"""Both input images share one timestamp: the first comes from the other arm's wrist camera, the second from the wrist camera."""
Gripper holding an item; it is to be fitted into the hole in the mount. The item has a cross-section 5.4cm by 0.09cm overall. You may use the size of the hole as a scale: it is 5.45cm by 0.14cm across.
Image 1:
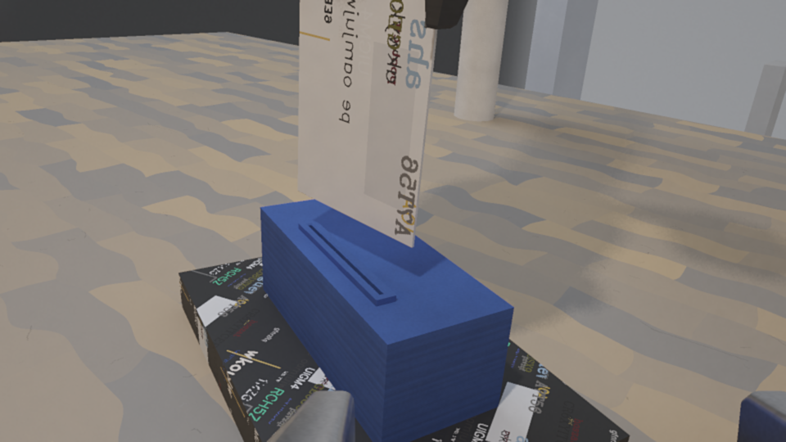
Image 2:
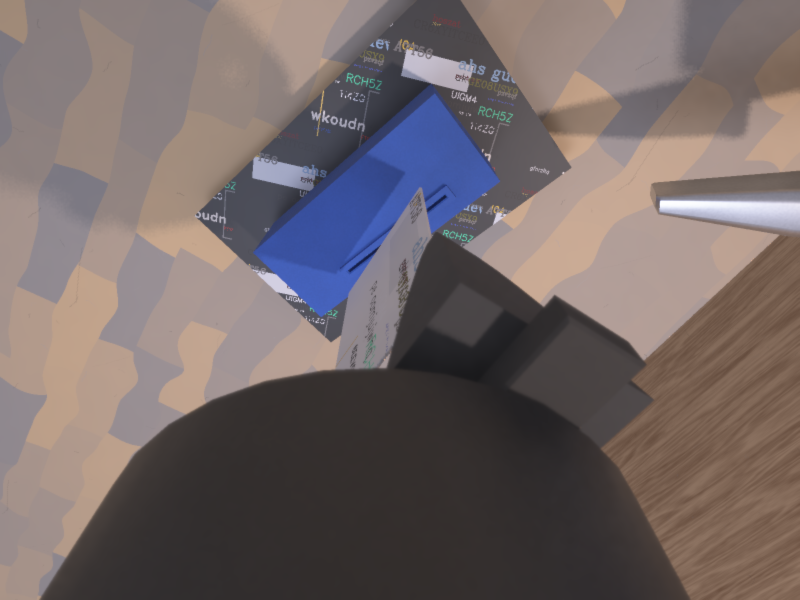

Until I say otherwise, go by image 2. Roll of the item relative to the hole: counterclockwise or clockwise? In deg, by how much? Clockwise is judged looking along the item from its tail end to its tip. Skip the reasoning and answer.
counterclockwise, 17°
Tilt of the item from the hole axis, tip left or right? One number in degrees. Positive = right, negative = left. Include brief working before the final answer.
Tip at x=383, y=243
50 mm back along its center line: x=380, y=300
If it were straight, that would be at x=375, y=304
The difference has a component of 5.0 px right
At about 3.19 px/mm, that's 5.0 / 3.19 = 1.6 mm
Its tail end leans asin(1.6 / 50) = 2° that way, so its tip points left
Answer: -2
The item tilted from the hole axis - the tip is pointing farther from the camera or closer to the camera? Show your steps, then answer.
If it were straight, the item would be seen about 23° from end-on
It's seen about 21° from end-on
Its tail end leans 23 - 21 = 2° closer to the camera, so its tip points farther from the camera
Answer: farther
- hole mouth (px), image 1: x=342, y=254
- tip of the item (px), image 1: x=350, y=216
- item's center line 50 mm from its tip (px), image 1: x=359, y=62
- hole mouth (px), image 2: x=395, y=235
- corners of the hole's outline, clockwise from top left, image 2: x=349, y=269, x=443, y=196, x=445, y=198, x=351, y=272
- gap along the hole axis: 12.1 mm
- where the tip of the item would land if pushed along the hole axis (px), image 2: x=384, y=232
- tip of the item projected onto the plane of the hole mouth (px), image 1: x=350, y=249
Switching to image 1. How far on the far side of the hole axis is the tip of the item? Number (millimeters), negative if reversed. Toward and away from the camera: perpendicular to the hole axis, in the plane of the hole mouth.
+3.9
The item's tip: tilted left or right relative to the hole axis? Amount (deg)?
left, 1°
